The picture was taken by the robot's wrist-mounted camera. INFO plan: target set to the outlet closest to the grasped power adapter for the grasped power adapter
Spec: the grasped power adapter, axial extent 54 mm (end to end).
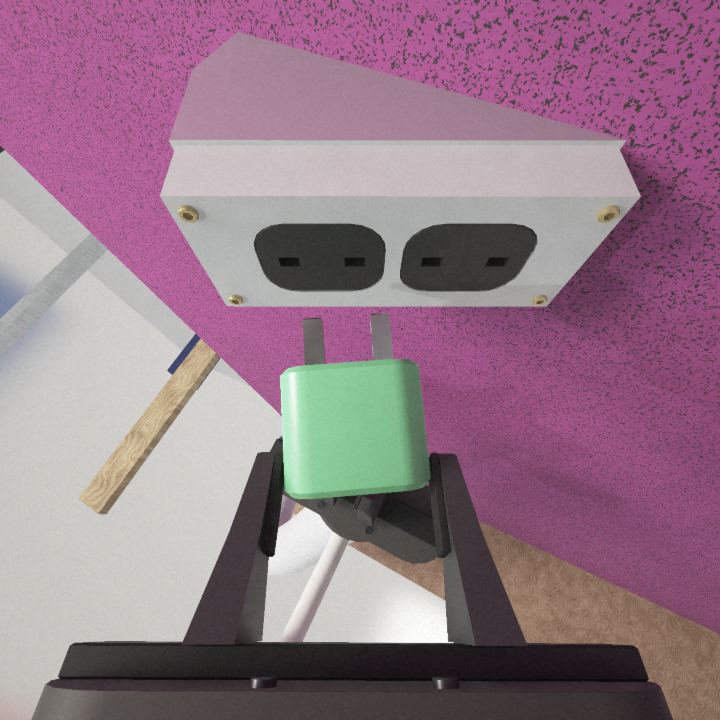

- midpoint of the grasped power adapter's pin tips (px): [346, 317]
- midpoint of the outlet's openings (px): [322, 262]
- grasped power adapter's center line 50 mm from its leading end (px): [357, 473]
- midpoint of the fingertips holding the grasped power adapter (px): [356, 456]
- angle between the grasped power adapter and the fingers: 28°
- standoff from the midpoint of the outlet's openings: 18 mm
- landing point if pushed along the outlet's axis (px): [346, 273]
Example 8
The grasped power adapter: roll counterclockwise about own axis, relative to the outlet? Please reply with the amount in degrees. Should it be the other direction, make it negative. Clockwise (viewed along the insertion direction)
-1
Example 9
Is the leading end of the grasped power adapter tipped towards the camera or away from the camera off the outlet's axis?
towards
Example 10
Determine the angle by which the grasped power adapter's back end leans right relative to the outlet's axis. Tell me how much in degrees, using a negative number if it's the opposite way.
6
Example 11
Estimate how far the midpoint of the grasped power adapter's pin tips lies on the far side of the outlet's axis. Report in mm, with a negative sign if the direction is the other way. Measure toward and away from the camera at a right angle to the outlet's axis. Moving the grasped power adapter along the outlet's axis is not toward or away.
5
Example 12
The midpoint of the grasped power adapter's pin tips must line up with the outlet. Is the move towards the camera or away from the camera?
towards
